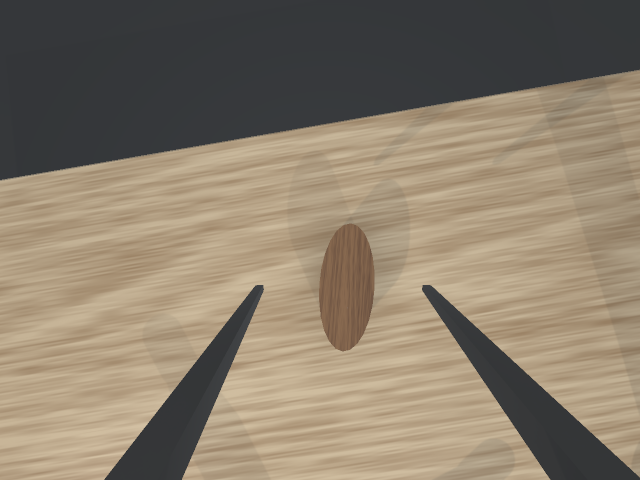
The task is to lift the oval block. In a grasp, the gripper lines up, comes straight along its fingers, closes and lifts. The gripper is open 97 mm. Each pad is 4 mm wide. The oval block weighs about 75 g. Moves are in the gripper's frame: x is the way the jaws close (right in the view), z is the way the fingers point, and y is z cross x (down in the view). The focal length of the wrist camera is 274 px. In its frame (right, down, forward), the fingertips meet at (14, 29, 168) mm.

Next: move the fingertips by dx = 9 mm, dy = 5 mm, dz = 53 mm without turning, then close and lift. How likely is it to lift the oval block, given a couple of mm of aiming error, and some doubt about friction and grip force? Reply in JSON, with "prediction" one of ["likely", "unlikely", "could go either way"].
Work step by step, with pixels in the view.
Open fingertips: (289, 263) and (410, 263)
Their height above the table: 33 mm
Way in: clear.
The fingers overlap it by 6 mm from their tips.
Width at the pads: 41 mm
Once gripped, the pads press on it about 5° from head-on.
Weight: about 75 g
Center of mass: (345, 284)
The pads can hold that.
Answer: {"prediction": "likely"}

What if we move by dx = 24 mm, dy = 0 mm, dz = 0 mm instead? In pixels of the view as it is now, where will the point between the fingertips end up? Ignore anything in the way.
(381, 287)

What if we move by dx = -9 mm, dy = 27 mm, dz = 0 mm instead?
(327, 326)

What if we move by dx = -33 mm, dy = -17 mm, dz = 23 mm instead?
(291, 248)

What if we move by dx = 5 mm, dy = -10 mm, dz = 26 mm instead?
(346, 256)

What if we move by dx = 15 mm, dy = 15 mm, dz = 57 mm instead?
(355, 272)

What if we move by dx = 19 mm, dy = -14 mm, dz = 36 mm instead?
(365, 247)

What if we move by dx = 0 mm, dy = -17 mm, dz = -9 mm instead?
(343, 267)
